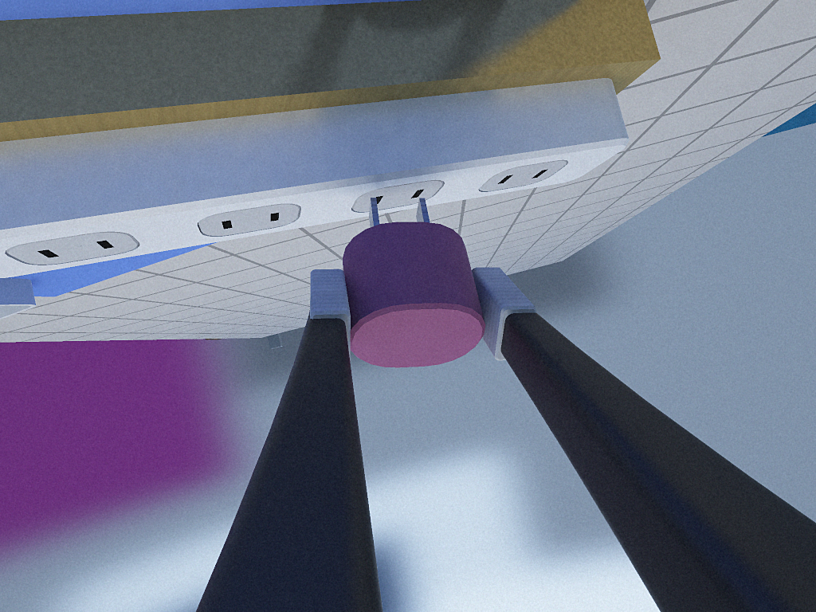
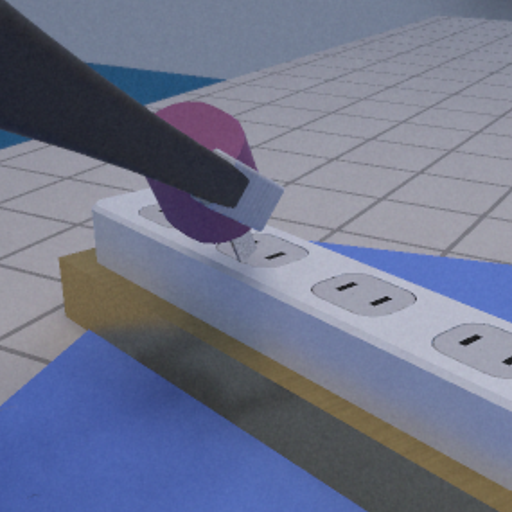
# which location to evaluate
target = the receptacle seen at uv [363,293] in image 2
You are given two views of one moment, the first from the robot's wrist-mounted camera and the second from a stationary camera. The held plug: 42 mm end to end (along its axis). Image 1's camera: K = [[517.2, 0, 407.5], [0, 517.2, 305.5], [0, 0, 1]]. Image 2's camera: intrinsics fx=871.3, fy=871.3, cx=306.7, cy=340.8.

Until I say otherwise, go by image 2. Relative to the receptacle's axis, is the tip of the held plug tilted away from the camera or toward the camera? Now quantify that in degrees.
30° away

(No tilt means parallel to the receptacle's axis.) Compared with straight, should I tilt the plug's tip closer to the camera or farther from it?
Closer to the camera.

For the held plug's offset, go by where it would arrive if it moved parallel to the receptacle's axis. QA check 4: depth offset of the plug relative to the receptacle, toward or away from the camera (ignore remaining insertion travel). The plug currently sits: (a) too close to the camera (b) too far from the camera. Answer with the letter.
b

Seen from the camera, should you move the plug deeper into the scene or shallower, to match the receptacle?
Shallower
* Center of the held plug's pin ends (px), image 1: (396, 206)
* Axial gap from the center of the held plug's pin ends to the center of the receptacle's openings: 7.1 mm
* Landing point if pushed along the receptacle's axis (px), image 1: (389, 180)
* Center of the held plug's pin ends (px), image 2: (232, 245)
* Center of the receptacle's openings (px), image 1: (251, 220)
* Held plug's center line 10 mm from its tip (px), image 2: (222, 223)
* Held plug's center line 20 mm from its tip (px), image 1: (405, 263)

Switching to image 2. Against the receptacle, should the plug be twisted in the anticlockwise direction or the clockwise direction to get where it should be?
clockwise

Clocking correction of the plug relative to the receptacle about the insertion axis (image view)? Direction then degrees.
CW 2 deg

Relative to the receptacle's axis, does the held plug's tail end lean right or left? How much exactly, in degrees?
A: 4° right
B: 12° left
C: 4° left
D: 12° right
B
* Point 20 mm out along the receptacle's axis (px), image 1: (267, 291)
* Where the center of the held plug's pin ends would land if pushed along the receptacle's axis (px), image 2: (233, 269)
